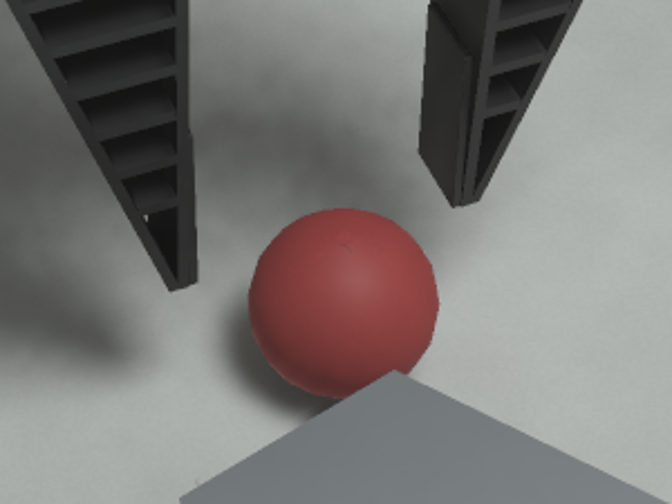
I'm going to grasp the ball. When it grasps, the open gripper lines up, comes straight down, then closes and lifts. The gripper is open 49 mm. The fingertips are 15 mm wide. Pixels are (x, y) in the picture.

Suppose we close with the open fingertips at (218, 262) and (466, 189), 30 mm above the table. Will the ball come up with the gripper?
No
